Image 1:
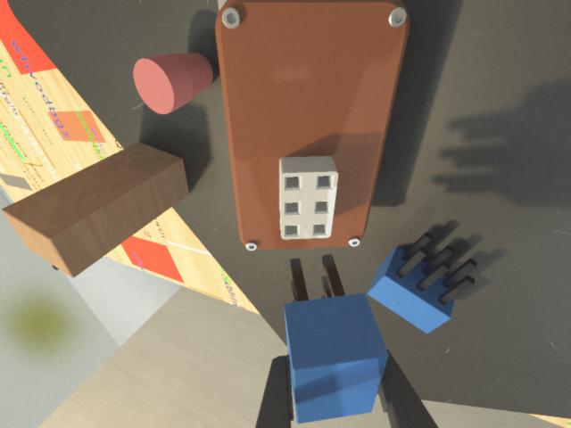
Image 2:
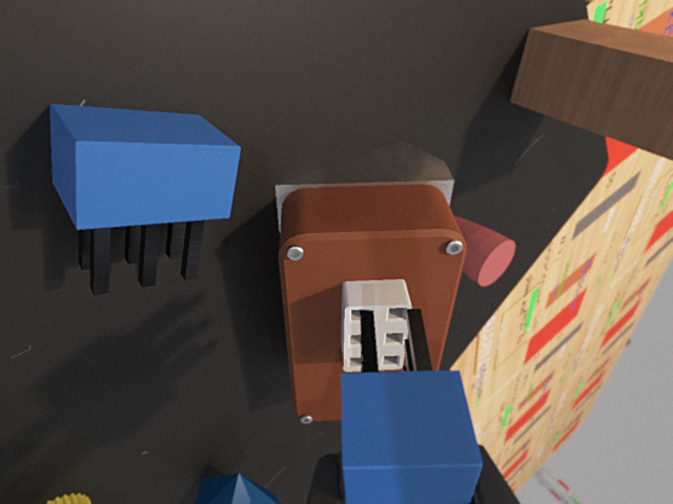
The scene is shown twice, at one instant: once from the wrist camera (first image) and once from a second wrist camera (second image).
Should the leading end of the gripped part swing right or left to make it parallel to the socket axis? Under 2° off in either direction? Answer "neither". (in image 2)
Left

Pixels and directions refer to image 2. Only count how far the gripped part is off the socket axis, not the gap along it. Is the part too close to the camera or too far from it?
Too close

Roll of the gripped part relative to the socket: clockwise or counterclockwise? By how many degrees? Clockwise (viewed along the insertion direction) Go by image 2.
Counterclockwise, 3°

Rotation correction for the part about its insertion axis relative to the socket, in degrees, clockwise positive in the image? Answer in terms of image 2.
+3
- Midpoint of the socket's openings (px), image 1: (307, 208)
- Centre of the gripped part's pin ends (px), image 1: (311, 280)
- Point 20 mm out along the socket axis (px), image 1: (314, 243)
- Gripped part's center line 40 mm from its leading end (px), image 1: (335, 385)
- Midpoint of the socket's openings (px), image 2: (375, 340)
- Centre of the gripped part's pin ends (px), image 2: (388, 343)
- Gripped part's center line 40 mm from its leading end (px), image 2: (405, 496)
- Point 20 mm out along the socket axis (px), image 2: (384, 391)
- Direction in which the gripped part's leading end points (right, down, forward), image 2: [0.00, -0.64, 0.77]
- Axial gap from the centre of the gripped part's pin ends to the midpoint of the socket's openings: 19.3 mm
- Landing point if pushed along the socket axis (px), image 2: (379, 294)
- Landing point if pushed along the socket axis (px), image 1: (305, 246)
